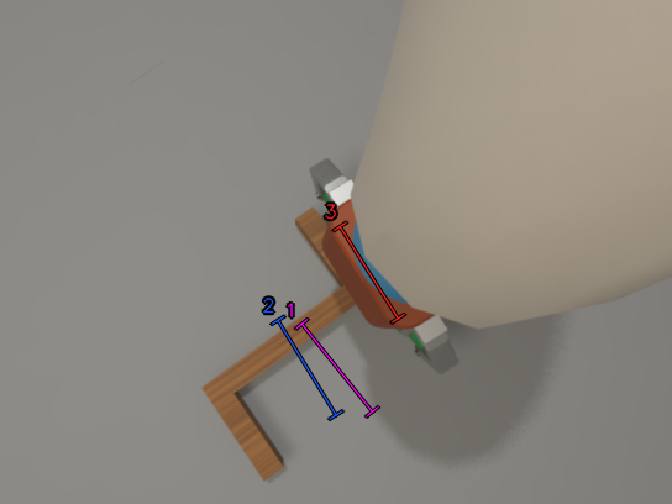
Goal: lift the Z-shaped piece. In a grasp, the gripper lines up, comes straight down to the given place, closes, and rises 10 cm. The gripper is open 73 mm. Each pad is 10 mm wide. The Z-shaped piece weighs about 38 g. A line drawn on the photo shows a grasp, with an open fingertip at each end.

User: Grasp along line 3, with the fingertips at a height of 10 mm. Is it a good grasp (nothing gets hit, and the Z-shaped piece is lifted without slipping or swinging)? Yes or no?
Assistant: No
